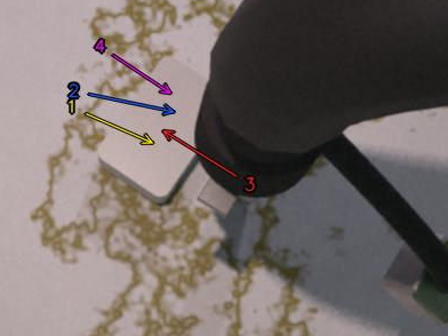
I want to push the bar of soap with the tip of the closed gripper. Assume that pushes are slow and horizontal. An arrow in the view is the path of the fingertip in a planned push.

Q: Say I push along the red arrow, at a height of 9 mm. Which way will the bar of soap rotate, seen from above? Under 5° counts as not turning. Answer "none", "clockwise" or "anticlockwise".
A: none
